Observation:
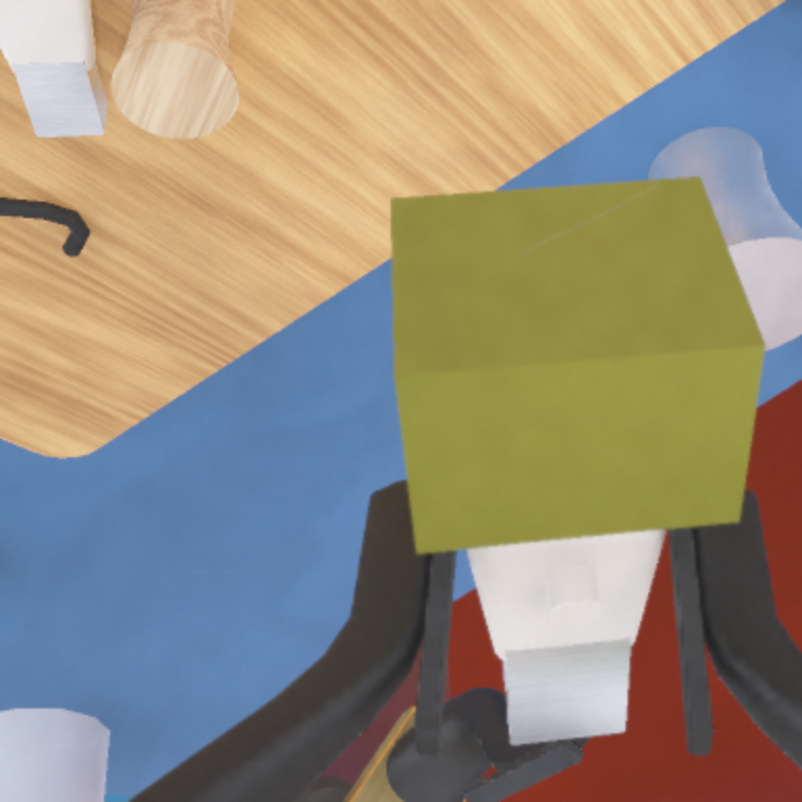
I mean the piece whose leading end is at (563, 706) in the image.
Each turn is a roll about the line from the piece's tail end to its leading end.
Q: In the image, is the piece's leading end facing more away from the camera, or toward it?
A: away
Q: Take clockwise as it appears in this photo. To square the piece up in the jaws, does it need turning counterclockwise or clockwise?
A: clockwise
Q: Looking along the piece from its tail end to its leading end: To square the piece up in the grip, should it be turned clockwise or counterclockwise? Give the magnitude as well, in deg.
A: 7° clockwise
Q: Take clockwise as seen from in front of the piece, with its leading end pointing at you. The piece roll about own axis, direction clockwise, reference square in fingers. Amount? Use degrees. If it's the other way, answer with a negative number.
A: 7
